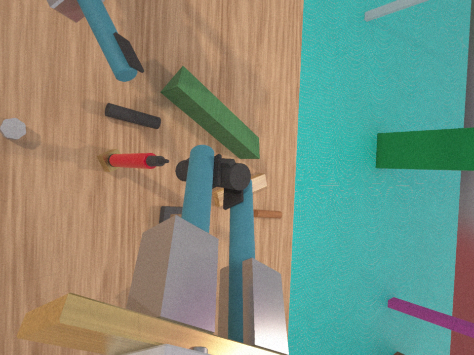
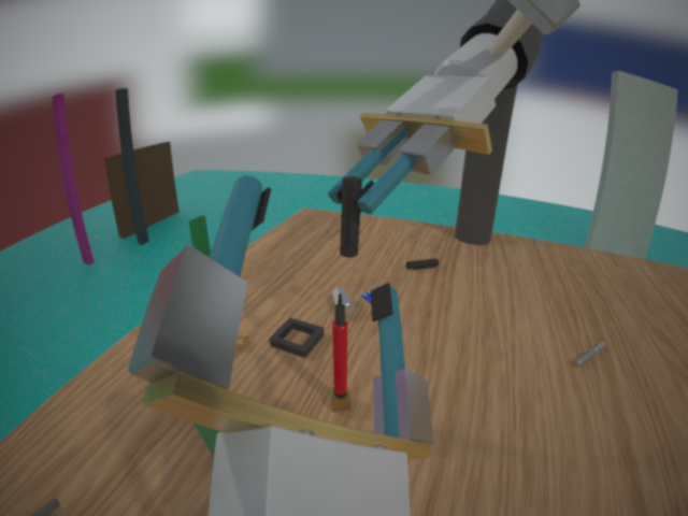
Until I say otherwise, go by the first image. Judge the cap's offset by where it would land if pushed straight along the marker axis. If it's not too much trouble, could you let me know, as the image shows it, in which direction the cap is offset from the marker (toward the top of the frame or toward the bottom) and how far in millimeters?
Toward the bottom of the frame, 5.5 mm
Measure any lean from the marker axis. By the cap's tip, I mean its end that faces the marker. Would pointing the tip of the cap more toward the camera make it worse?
No
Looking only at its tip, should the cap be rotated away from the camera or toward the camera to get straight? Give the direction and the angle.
Toward the camera, 2°
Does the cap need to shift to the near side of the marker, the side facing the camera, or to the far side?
far
